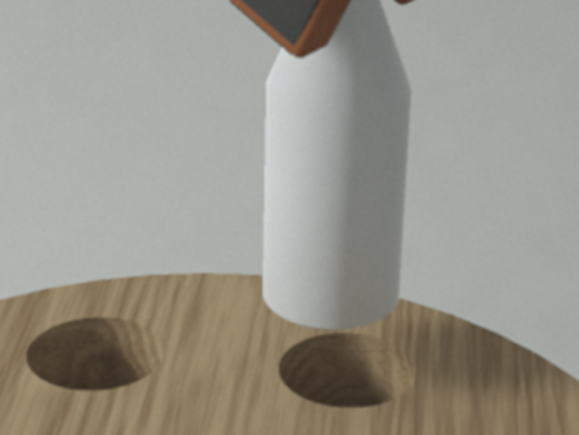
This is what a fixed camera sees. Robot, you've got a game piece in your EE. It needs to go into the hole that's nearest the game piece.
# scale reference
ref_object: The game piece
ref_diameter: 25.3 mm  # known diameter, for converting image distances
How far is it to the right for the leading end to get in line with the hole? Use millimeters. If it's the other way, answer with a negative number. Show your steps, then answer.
Leading end at (331, 294), hole at (347, 369)
Gap along the axis ≈ 15.2 mm
Pushed straight in, it lands at (328, 364)
Its miss has a component of 18.5 px to the left
Scale that way ≈ 5.31 px/mm
Offset = 18.5 / 5.31 = 3.5 mm
Answer: 3.5

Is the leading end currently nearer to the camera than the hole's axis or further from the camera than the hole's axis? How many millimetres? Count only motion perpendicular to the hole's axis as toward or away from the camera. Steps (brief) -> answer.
Leading end at (331, 294), hole at (347, 369)
Gap along the axis ≈ 15.2 mm
Pushed straight in, it lands at (328, 364)
Its miss has a component of 4.0 px further from the camera
Scale that way ≈ 2.89 px/mm
Offset = 4.0 / 2.89 = 1.4 mm
Answer: further, 1.4 mm
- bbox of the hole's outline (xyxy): [278, 332, 415, 408]
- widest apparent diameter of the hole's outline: 137 px
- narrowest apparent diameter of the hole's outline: 75 px
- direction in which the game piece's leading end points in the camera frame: [-0.03, 0.89, 0.46]
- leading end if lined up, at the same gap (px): (349, 299)
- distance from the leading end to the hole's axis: 3.8 mm
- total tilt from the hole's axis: 1 degree
